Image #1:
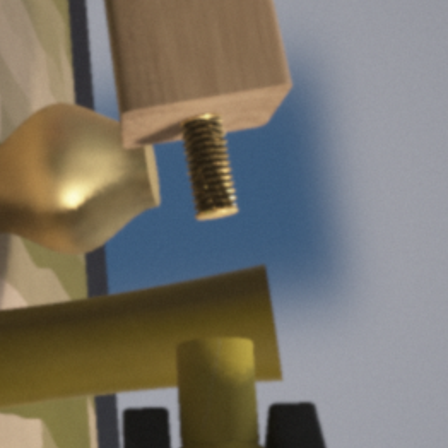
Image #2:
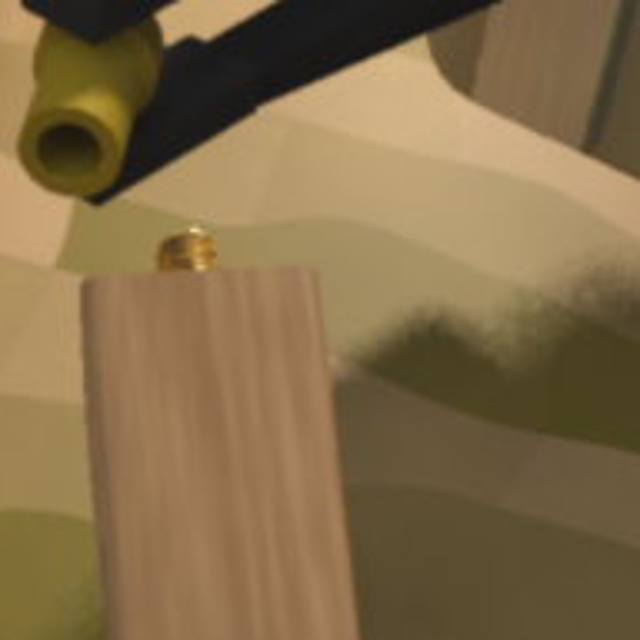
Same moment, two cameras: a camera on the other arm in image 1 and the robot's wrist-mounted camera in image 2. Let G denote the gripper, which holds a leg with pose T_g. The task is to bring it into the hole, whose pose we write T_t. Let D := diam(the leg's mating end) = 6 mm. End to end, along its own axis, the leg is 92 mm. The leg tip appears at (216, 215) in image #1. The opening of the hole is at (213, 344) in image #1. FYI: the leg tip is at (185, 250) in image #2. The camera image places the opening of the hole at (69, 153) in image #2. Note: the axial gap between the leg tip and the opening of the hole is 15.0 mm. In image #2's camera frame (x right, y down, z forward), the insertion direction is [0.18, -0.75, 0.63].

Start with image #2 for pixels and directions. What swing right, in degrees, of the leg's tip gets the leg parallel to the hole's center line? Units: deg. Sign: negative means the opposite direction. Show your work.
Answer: Tip at (185, 250)
30 mm back along its center line: (209, 494)
If it were straight, that would be at (140, 464)
The difference has a component of 77.1 px right
At about 11.5 px/mm, that's 77.1 / 11.5 = 6.7 mm
Its back end leans asin(6.7 / 30) = 13° that way, so its tip points left
Final answer: +13

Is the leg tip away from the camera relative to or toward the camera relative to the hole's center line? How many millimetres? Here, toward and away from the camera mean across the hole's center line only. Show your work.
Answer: Image #2: tip at (185, 250), hole at (69, 153)
Image #1: tip at (216, 215), hole at (213, 344)
Let g be the gap along the axis, d the offset away from image #2's camera, and s the offset to the right in image #2
s ≈ 14.0 mm
In image #2 it looks 5.4 mm out along the axis: 0.58 g + 0.81 d - 0.06 s = 5.4
In image #1 it looks 17.2 mm out along the axis: 0.99 g - 0.02 d + 0.17 s = 17.2
Solving: g = 14.9 mm, d = -3.0 mm
Final answer: Toward, 3.0 mm

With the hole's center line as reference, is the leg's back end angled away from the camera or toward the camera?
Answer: Away

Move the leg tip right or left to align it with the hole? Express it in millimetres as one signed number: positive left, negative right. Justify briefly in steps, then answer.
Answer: Tip at (185, 250), hole at (69, 153)
Gap along the axis ≈ 15.0 mm
Pushed straight in, it lands at (203, 162)
Its miss has a component of 132.6 px right
Scale that way ≈ 9.51 px/mm
Offset = 132.6 / 9.51 = 13.9 mm
Final answer: +13.9
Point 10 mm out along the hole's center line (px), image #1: (209, 278)
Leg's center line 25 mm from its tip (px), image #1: (185, 34)
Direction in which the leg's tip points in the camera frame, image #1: [0.16, 0.99, -0.05]
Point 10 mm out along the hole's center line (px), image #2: (51, 209)
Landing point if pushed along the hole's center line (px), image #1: (224, 325)

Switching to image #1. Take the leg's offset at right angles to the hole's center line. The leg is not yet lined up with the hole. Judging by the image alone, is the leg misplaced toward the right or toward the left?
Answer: Toward the right

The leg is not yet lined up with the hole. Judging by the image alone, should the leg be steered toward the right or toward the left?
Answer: Toward the left

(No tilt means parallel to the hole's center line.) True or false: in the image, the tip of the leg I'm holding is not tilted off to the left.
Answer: True

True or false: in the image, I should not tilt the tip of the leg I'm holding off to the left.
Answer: False
